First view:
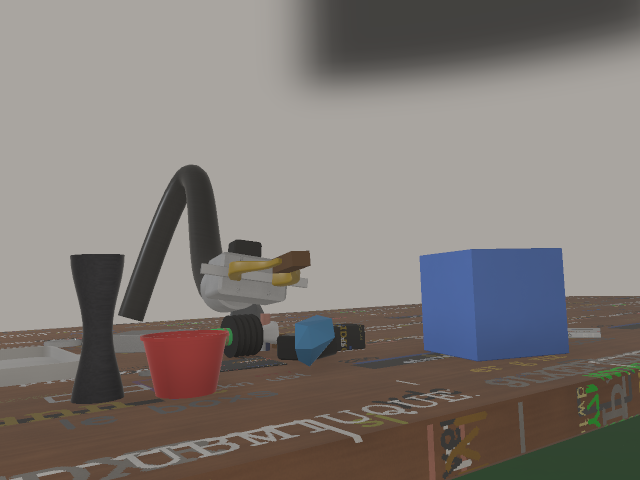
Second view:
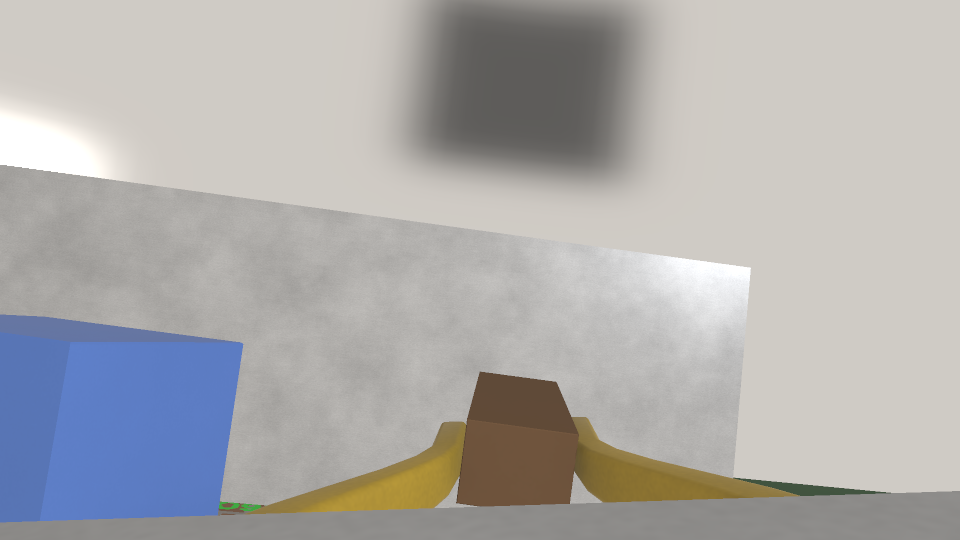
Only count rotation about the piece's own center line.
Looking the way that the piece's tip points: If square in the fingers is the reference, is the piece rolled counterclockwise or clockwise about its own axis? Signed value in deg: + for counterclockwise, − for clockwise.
-10

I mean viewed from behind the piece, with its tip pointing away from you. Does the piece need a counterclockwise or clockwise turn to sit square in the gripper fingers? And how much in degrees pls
Counterclockwise, 10°

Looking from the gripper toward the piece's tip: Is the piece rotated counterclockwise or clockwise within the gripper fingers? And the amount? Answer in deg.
Clockwise, 10°

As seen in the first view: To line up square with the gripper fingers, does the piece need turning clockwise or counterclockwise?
Clockwise
